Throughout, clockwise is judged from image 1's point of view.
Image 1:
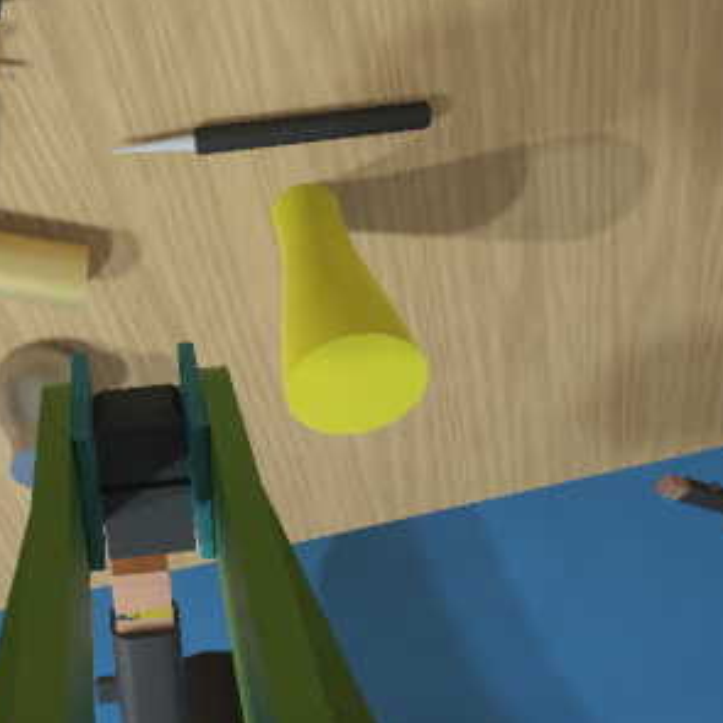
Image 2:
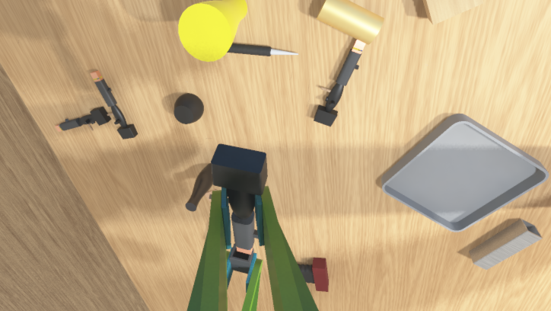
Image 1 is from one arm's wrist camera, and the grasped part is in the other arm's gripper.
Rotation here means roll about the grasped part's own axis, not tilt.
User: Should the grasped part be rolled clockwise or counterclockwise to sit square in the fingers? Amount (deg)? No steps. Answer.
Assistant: 20.1 degrees clockwise
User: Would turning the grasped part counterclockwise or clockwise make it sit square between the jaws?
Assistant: clockwise
